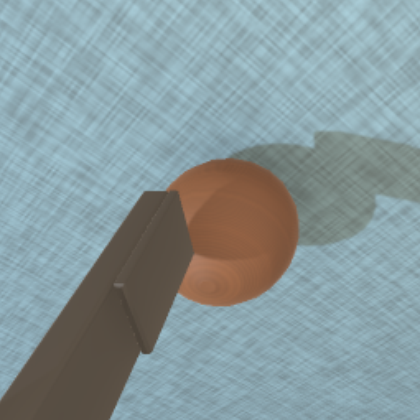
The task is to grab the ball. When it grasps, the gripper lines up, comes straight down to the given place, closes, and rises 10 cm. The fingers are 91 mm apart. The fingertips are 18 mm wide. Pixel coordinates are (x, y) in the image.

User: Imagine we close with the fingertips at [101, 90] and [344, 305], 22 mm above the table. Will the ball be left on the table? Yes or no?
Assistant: No
